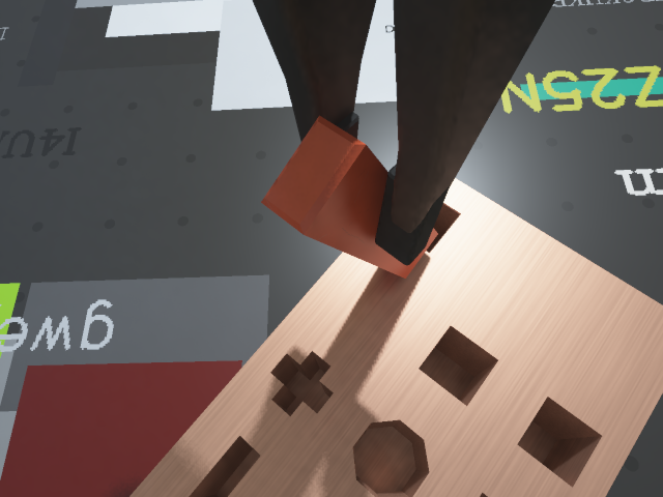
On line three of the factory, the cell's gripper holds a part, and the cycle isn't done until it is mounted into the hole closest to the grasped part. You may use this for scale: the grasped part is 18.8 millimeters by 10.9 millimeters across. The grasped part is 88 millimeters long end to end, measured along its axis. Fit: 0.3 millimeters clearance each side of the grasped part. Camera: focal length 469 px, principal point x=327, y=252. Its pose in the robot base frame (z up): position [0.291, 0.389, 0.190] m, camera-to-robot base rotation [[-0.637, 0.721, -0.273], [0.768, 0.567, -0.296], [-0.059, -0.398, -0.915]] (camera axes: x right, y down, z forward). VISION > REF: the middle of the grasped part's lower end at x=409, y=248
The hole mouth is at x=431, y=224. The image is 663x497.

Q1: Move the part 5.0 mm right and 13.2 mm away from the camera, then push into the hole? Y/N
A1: No. Swing the part's back end 12° right and 19° away from the camera, pivoting on its tip. Then make that move, and push it straight in.

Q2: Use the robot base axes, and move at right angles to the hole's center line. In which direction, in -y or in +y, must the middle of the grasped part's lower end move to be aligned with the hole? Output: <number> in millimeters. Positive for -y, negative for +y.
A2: +0.1

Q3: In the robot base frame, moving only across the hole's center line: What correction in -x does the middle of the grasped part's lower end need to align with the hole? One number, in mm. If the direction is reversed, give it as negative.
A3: +14.2

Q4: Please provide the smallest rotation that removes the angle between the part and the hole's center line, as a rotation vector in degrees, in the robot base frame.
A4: [-5, -22, 0]

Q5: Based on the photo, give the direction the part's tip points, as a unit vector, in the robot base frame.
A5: [-0.38, 0.08, -0.92]

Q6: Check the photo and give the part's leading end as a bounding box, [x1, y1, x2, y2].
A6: [386, 222, 433, 274]

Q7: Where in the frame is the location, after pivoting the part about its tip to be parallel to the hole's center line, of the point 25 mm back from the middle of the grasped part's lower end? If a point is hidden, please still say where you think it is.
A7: x=418, y=214

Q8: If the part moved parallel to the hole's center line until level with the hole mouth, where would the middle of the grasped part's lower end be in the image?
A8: x=408, y=252
